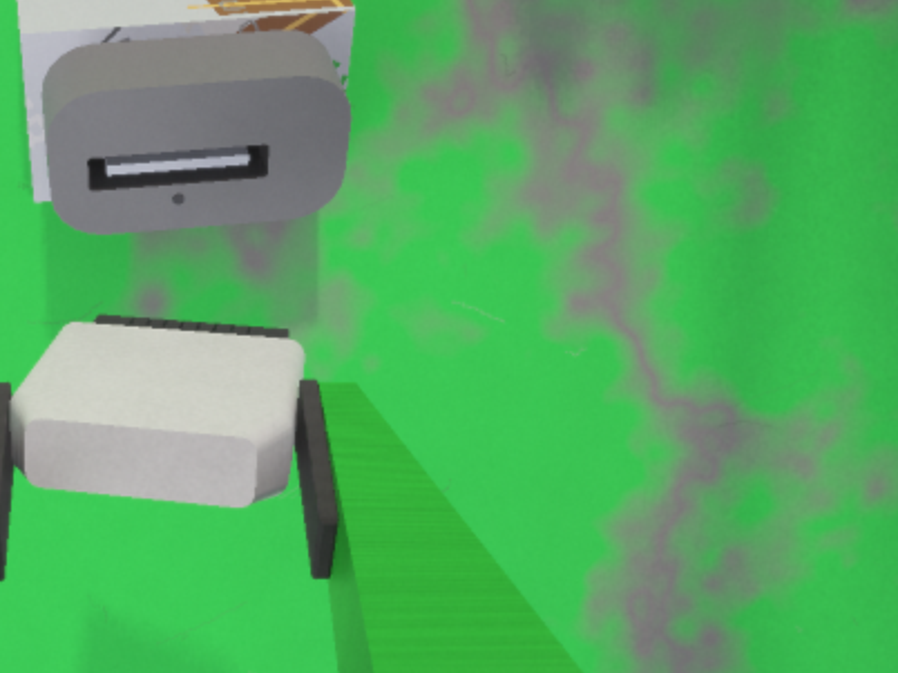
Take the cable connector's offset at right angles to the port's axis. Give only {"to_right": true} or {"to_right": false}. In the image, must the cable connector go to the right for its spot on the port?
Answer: {"to_right": true}

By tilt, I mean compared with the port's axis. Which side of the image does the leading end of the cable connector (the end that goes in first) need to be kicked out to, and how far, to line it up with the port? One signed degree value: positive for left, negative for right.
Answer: 11°

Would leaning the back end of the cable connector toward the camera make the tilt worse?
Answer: Yes

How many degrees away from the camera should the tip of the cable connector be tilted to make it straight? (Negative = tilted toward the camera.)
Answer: -28°

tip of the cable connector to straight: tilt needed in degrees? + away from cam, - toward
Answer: -28°

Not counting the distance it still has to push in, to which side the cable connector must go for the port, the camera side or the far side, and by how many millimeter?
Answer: To the camera side, 8.7 mm.

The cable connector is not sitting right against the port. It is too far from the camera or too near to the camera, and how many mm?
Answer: Too far from the camera, by 8.7 mm.

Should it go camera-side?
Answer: Yes.
